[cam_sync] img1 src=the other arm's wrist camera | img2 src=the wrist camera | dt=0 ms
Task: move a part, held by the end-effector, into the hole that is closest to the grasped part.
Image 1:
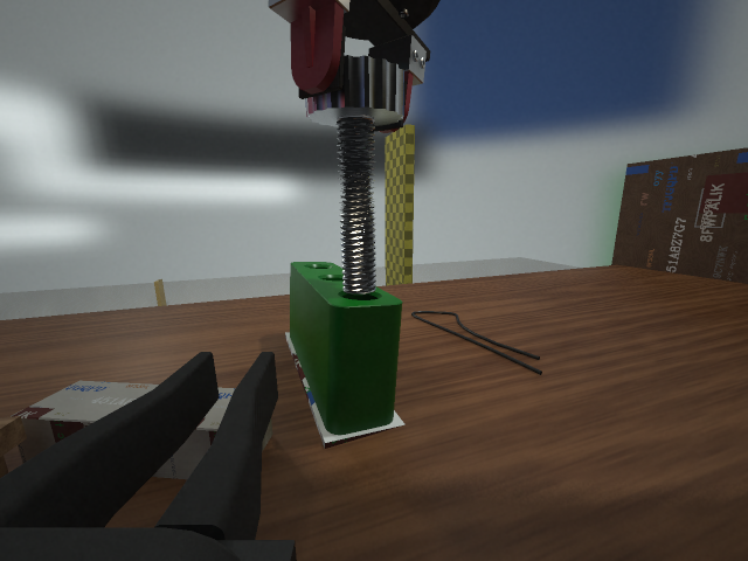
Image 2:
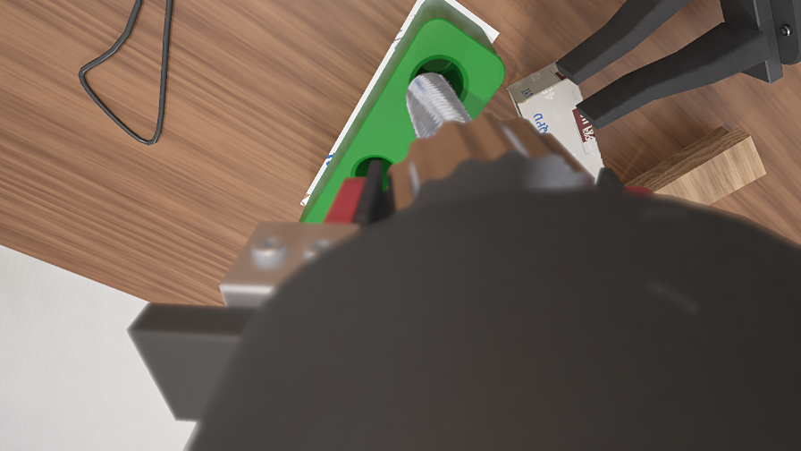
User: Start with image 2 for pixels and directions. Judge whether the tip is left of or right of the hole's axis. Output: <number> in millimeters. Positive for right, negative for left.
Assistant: -4
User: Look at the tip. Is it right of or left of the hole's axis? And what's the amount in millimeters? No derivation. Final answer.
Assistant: 4 mm left
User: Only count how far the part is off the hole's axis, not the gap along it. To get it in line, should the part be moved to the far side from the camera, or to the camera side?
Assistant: To the camera side, 3 mm.
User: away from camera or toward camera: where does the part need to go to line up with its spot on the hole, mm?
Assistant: toward camera, 3 mm
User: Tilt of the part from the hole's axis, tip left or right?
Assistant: Left
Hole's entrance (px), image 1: (359, 294)
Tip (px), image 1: (359, 290)
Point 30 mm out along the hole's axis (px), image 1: (362, 241)
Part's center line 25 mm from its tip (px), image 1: (358, 248)
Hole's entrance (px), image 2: (438, 86)
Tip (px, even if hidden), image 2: (428, 95)
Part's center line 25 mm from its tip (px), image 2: (437, 116)
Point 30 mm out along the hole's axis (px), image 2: (440, 111)
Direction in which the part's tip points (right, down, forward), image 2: [-0.08, -0.55, 0.83]
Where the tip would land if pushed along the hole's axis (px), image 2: (428, 94)
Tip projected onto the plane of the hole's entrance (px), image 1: (359, 292)
